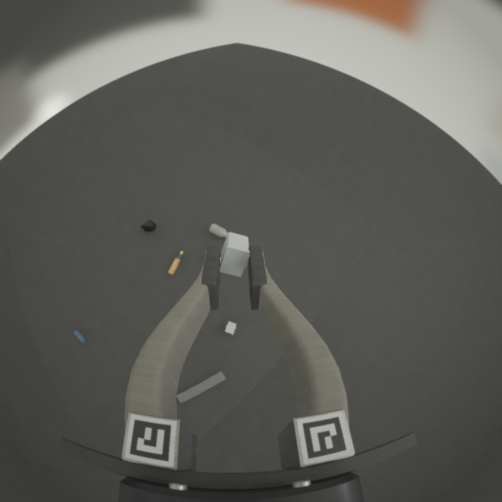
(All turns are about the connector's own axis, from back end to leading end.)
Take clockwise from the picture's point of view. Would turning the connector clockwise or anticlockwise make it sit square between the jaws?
Anticlockwise
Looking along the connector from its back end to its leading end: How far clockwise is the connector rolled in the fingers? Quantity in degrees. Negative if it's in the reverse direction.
17
